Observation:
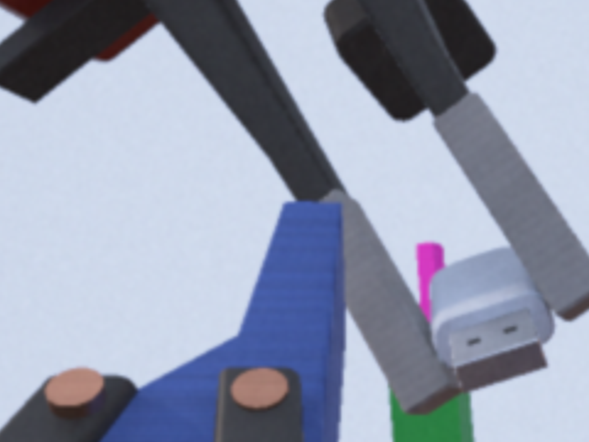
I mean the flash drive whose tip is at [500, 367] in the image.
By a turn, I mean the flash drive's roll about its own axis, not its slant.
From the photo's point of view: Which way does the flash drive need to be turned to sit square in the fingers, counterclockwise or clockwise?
Counterclockwise
